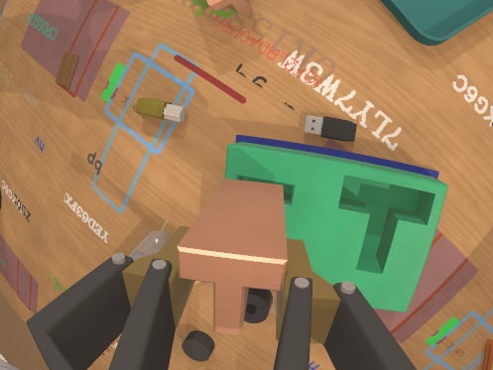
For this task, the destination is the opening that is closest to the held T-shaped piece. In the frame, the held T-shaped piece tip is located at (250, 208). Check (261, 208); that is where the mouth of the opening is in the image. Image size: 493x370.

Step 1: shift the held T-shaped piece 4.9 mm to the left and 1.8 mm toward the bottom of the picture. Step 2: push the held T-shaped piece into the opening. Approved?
No. That move goes the wrong way. Tilt the held T-shaped piece's tail end 10° to the left and 4° toward the top of the picture, pivoting on its tip. Shift the held T-shaped piece 4.9 mm to the right and 1.8 mm toward the bottom of the picture. Then slide it straight in.
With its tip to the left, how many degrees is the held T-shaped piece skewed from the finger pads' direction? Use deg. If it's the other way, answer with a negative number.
0
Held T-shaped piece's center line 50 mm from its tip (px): (241, 247)
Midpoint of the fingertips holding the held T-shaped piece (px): (238, 256)
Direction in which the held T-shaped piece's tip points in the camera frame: [0.03, -0.35, 0.94]
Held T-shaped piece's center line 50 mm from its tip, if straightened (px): (222, 238)
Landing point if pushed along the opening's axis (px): (254, 205)
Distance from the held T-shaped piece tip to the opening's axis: 5.2 mm
